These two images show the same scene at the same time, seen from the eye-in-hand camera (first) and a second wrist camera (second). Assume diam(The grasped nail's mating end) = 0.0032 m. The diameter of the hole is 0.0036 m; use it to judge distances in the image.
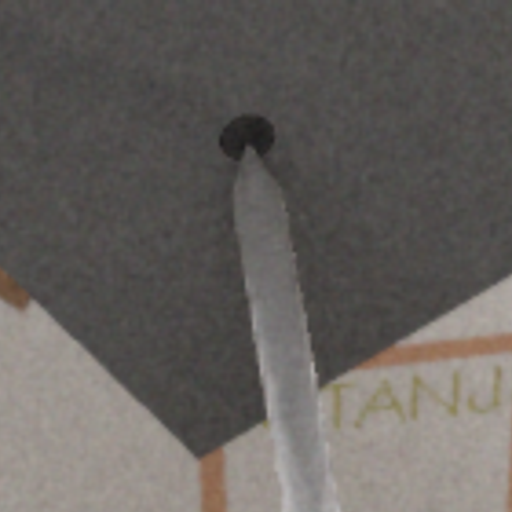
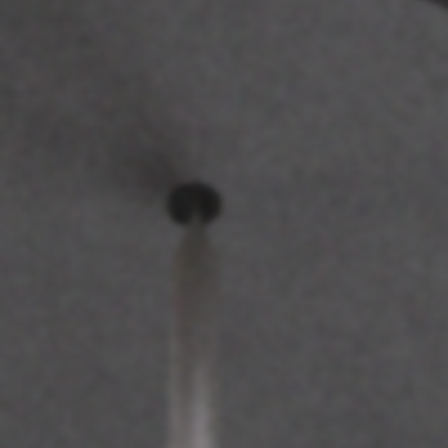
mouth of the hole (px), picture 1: (247, 138)
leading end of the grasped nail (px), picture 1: (248, 147)
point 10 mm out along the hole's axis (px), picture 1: (265, 242)
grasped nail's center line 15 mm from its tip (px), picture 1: (276, 307)
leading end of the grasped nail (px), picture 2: (195, 216)
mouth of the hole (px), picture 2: (194, 205)
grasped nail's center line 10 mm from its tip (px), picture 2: (195, 321)
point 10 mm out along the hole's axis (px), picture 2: (193, 310)
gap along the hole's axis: 1.0 mm
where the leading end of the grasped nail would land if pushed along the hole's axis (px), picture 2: (195, 205)
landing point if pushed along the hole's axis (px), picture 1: (246, 137)
